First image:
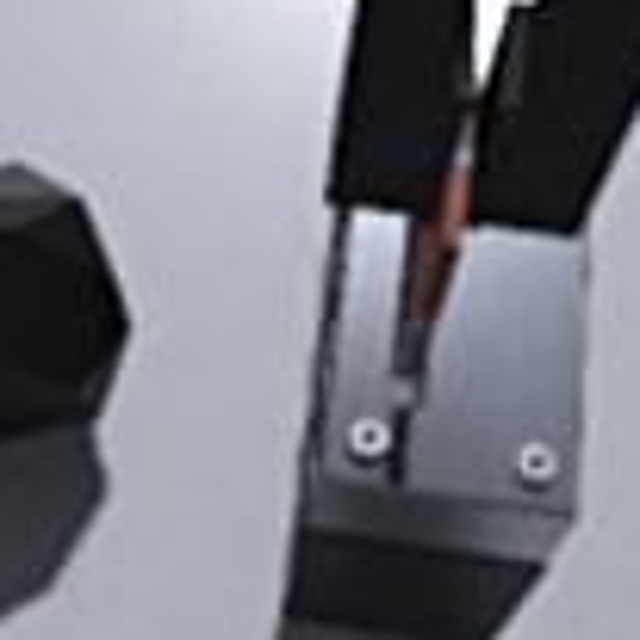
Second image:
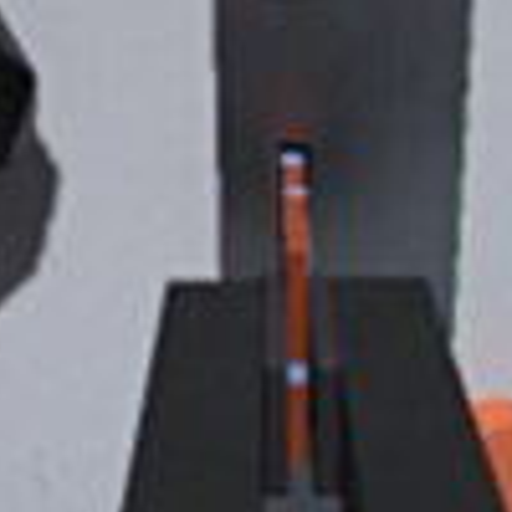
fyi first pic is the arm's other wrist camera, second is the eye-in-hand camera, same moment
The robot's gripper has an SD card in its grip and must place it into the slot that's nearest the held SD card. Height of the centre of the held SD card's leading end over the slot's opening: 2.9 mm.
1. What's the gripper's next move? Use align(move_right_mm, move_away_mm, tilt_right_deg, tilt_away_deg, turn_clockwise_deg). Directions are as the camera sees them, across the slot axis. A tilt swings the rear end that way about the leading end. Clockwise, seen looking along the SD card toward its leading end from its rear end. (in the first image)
align(0.3, -0.4, 0, 0, 0)
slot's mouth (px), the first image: (415, 309)
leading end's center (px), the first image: (416, 294)
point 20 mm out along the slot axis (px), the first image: (441, 225)
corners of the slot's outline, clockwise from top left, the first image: (407, 216), (440, 221), (422, 408), (387, 403)
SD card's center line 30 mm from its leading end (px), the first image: (458, 156)
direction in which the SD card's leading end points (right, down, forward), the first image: [0.01, 0.45, 0.89]
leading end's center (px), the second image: (291, 251)
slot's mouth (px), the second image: (292, 247)
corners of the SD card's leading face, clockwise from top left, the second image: (282, 155), (300, 155), (299, 341), (283, 341)
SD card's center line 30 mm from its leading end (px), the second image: (296, 352)
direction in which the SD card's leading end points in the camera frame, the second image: [0.05, -0.42, 0.91]
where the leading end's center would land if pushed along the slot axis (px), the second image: (290, 243)
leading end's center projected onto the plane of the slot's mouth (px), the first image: (413, 305)
